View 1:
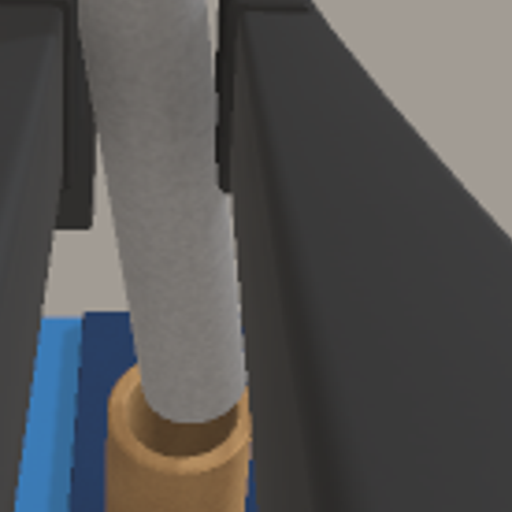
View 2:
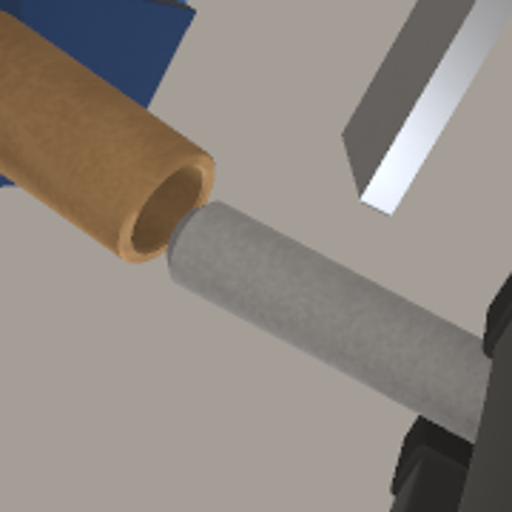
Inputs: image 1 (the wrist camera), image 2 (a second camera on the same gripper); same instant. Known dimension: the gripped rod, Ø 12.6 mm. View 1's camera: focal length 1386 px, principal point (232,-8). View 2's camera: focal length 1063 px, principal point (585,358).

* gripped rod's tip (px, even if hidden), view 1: (195,390)
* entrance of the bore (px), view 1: (180,408)
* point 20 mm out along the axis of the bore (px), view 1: (186,297)
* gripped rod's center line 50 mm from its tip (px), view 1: (150,72)
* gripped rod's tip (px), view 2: (187,236)
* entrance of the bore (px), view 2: (170,209)
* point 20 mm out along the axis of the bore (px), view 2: (291,294)
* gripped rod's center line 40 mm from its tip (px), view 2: (447,375)
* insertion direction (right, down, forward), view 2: [-0.82, -0.57, 0.03]
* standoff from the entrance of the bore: 3.9 mm
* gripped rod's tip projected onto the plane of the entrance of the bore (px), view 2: (164,220)
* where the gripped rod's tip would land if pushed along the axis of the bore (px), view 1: (194,410)

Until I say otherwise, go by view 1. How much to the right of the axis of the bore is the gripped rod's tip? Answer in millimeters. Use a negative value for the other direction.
1.7

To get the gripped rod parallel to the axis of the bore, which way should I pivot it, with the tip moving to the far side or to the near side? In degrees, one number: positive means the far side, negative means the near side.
-0.5

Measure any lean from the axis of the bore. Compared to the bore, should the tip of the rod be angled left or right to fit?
Left.

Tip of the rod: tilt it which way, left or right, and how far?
7.6° to the left

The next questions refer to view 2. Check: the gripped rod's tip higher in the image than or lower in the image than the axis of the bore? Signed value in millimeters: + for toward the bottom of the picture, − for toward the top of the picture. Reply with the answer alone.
1.7

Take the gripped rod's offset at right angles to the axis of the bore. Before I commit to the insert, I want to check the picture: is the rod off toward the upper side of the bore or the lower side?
It's off toward the lower side in the picture.
